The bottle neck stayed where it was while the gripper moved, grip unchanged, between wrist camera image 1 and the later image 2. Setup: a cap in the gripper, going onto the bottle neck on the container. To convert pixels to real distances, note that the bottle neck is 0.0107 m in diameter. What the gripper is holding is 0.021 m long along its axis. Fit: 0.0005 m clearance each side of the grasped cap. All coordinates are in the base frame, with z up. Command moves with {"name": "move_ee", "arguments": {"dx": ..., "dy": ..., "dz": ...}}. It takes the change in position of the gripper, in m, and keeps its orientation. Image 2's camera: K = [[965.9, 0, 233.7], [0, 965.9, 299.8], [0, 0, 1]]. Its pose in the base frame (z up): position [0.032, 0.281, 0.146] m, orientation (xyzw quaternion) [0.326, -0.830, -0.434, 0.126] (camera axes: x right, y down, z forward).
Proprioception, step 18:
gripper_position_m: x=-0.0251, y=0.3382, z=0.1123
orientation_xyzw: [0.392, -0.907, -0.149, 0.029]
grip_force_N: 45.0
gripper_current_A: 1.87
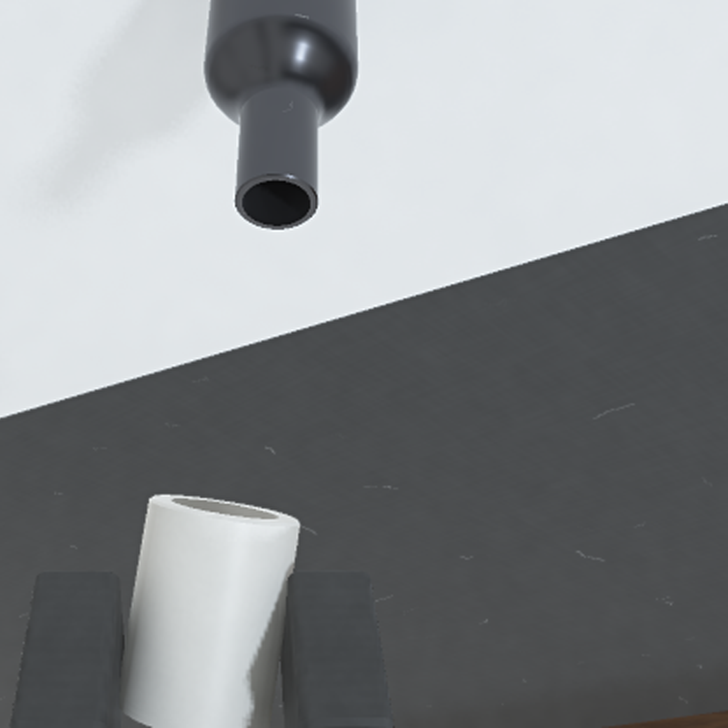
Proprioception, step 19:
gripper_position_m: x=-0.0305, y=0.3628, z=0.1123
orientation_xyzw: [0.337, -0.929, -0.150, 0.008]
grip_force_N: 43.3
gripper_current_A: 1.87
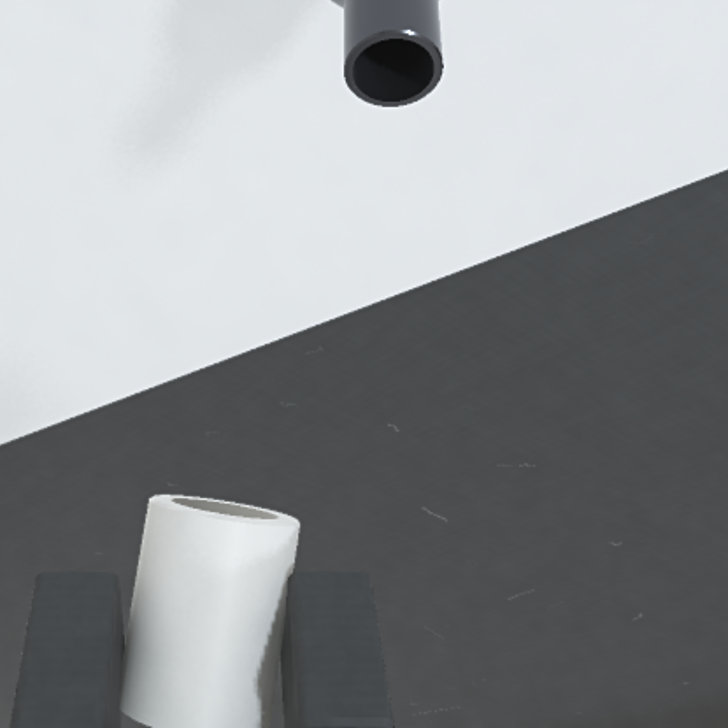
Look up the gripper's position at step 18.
x=-0.0251, y=0.3382, z=0.1123

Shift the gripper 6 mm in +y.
{"name": "move_ee", "arguments": {"dx": 0.0000, "dy": 0.0060, "dz": 0.0000}}
